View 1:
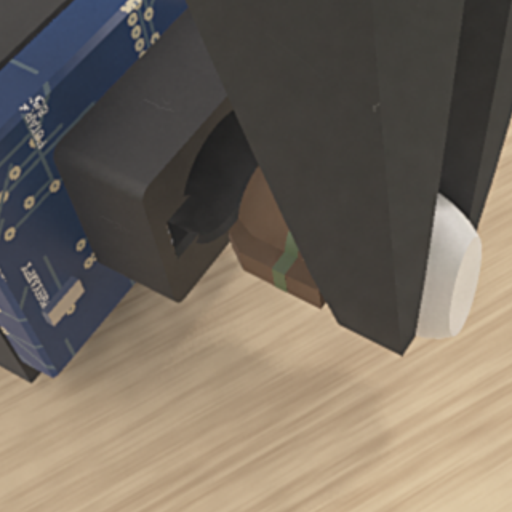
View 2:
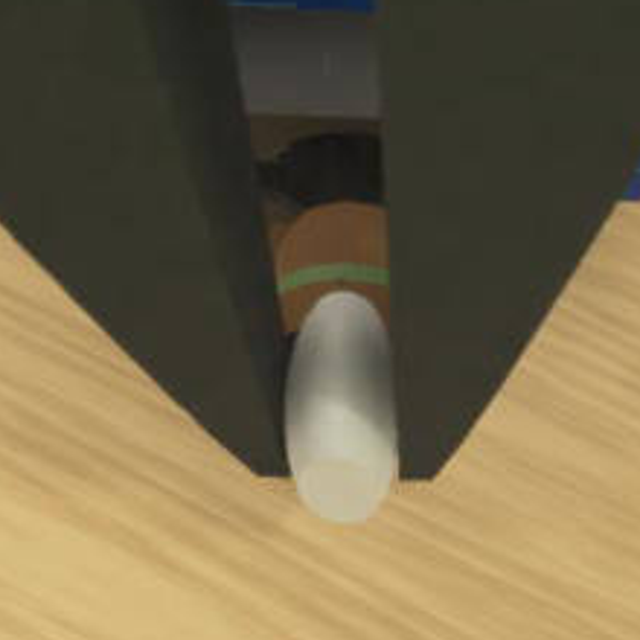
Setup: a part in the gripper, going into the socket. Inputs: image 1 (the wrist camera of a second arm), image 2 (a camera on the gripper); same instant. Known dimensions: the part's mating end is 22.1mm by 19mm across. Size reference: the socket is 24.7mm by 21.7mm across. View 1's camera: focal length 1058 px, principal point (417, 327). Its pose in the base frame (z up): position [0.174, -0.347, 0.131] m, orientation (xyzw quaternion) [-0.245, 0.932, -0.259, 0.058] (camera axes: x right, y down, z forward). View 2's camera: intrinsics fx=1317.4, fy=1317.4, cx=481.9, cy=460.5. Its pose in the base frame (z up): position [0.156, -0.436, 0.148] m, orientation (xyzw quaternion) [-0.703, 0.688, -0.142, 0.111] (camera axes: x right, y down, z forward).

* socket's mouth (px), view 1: (227, 175)
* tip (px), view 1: (266, 193)
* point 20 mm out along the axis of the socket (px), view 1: (336, 226)
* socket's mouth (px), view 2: (357, 185)
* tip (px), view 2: (354, 234)
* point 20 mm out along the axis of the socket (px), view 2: (349, 323)
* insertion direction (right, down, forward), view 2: [0.01, -0.94, 0.35]
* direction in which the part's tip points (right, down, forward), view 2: [0.02, -0.94, 0.35]
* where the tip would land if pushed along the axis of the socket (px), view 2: (357, 185)
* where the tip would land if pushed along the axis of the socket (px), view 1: (227, 175)
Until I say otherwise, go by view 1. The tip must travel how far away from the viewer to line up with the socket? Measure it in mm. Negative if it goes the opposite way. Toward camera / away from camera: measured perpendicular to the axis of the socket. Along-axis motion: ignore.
0.0
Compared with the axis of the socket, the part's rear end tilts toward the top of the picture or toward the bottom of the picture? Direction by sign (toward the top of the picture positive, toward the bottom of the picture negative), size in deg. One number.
-0.2
